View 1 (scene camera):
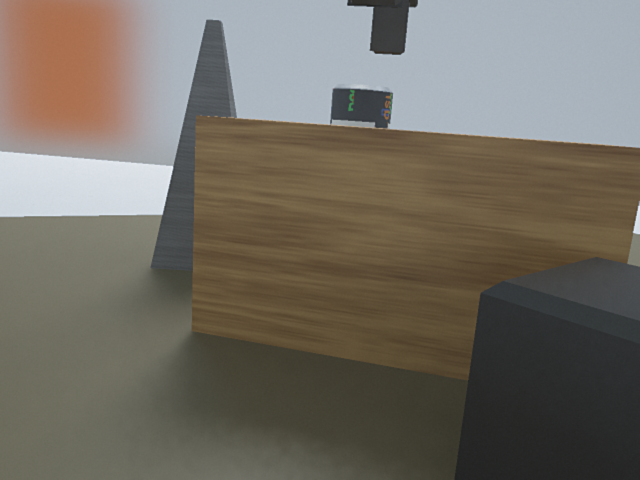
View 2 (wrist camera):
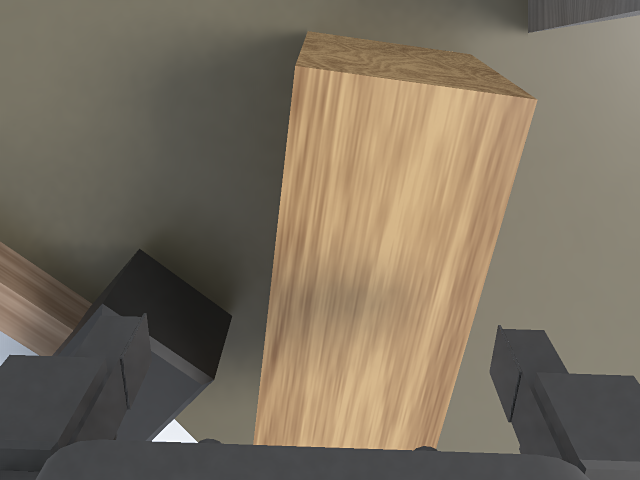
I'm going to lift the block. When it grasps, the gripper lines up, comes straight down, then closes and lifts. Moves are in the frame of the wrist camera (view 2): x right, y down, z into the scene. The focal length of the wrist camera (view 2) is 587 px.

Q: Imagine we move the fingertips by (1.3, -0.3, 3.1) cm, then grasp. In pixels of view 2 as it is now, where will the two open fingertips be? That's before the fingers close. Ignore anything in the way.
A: (222, 308) and (506, 318)

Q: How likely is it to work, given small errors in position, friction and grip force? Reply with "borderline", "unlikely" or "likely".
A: borderline
